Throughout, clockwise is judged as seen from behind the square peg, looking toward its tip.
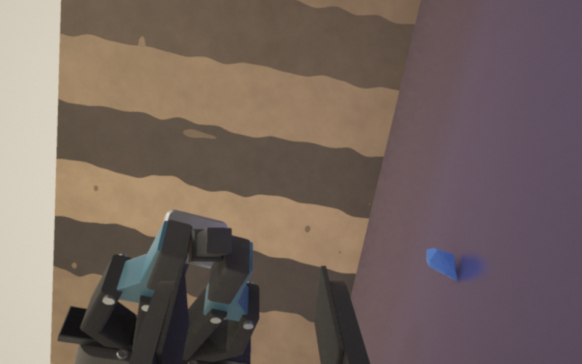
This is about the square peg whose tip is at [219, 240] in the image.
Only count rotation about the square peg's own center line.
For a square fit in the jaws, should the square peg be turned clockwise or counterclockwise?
Counterclockwise

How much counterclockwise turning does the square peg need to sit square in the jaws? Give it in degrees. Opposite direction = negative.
13
